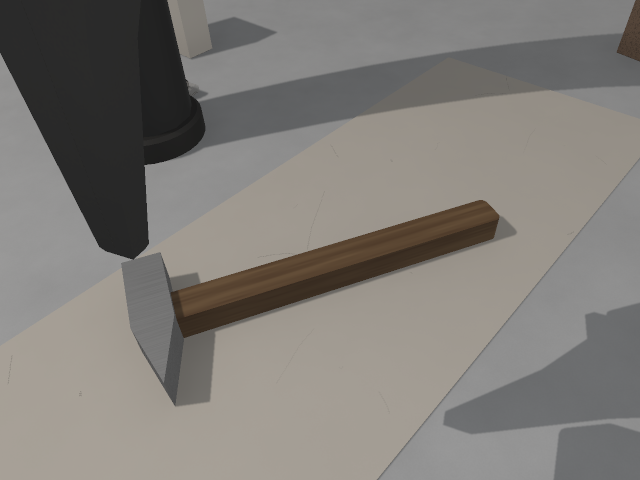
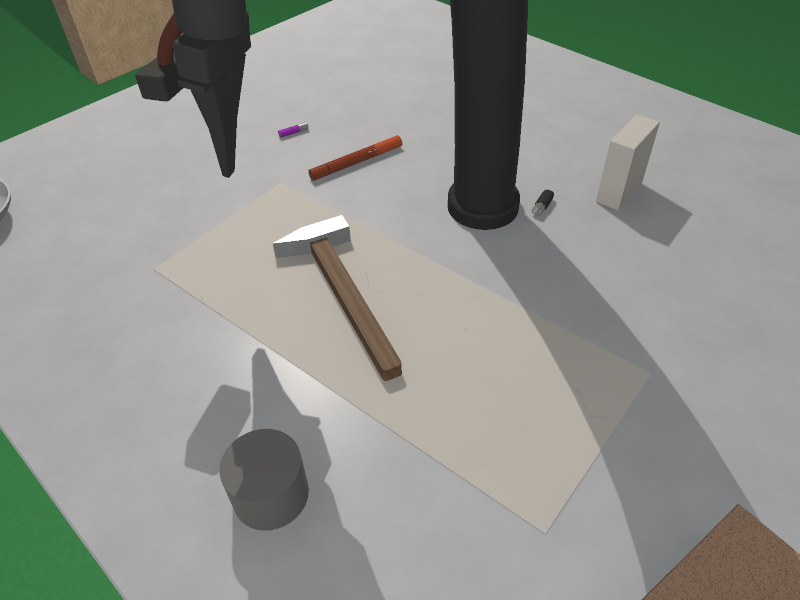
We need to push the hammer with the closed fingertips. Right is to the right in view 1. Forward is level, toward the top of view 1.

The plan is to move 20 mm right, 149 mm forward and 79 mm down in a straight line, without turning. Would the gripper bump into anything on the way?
No
